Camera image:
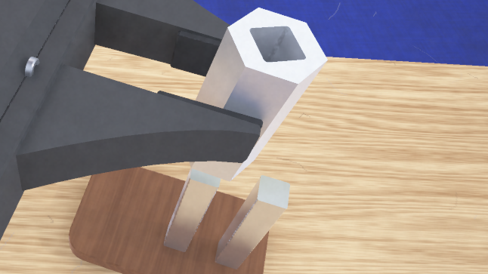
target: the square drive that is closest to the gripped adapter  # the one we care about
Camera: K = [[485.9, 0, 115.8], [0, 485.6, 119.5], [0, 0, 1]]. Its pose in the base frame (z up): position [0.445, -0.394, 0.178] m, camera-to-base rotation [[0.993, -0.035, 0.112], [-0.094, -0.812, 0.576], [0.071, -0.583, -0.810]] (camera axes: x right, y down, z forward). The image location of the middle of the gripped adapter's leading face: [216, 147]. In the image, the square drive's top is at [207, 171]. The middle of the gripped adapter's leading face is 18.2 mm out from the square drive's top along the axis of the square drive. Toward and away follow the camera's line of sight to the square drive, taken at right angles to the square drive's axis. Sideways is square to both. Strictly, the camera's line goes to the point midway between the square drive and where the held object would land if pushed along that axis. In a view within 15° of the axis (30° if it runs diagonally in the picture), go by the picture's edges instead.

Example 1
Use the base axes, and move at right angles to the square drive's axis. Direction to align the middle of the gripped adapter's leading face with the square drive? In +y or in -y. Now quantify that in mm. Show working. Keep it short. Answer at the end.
Move right ≈ 0.2 mm, along [0.85, -0.53, 0.00]
Move away from the camera ≈ 3.2 mm, along [0.53, 0.85, 0.00]
y: 0.2 × -0.53 + 3.2 × 0.85 = 2.6 mm
=> 2.6 mm +y
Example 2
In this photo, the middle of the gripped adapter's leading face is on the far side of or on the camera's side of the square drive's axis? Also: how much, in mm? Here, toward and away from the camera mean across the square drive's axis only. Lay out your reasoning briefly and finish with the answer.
Leading end at [216, 147], square drive at [207, 171]
Gap along the axis ≈ 18.2 mm
Pushed straight on, it lands at [202, 178]
Its miss has a component of 8.5 px towards the camera
Scale that way ≈ 2.65 px/mm
Offset = 8.5 / 2.65 = 3.2 mm
=> 3.2 mm to the camera's side
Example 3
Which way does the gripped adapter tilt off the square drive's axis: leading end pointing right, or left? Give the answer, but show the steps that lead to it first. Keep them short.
Leading end at [216, 147]
30 mm back along its center line: [254, 82]
If it were straight, that would be at [246, 79]
The difference has a component of 8.2 px right
At about 4.33 px/mm, that's 8.2 / 4.33 = 1.9 mm
Its top leans asin(1.9 / 30) = 4° that way, so its leading end points left
=> left
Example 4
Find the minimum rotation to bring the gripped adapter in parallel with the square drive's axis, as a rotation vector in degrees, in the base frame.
[-1, -3, 0]
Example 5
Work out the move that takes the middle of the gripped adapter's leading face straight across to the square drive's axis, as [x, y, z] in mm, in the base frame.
[1.9, 2.6, 0.0]
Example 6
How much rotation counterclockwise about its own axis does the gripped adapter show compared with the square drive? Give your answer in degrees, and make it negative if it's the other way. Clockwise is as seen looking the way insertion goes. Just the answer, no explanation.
30
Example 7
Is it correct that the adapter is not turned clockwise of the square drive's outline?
Yes
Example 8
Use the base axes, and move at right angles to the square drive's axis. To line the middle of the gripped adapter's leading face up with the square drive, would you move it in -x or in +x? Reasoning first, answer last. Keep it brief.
Move right ≈ 0.2 mm, along [0.85, -0.53, 0.00]
Move away from the camera ≈ 3.2 mm, along [0.53, 0.85, 0.00]
x: 0.2 × 0.85 + 3.2 × 0.53 = 1.9 mm
=> +x
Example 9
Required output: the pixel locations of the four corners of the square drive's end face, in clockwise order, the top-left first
[195, 154], [224, 163], [218, 187], [189, 178]
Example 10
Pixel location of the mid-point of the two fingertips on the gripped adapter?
[260, 104]
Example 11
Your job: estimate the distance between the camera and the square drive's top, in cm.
15.9 cm
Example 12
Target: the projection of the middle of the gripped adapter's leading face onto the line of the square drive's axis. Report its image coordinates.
[220, 139]
